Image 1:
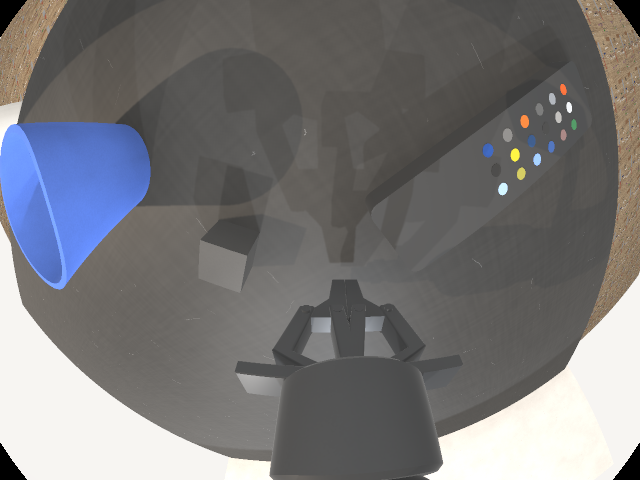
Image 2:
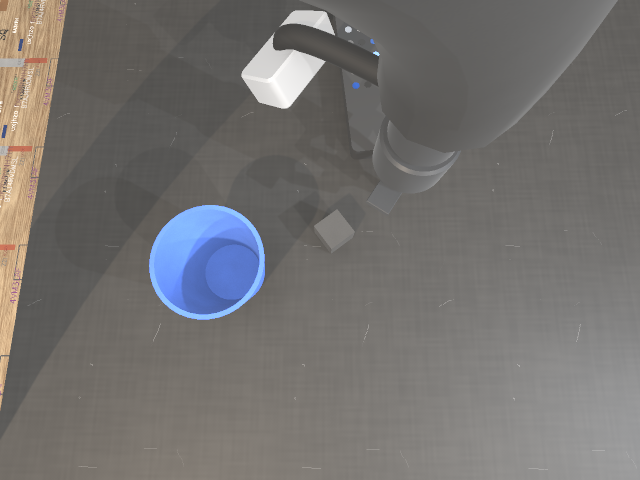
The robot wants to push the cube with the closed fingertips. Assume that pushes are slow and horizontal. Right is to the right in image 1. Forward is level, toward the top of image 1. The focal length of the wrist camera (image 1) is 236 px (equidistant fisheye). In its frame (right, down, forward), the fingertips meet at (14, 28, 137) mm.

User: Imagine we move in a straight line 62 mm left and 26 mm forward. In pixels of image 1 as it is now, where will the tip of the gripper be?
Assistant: (234, 247)

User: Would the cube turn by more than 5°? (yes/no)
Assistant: yes

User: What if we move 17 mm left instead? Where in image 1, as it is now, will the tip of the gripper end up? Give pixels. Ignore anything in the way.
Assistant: (315, 286)

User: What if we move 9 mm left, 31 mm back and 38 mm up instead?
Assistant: (327, 370)

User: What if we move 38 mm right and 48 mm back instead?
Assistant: (391, 335)

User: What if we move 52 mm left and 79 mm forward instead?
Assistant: (240, 149)
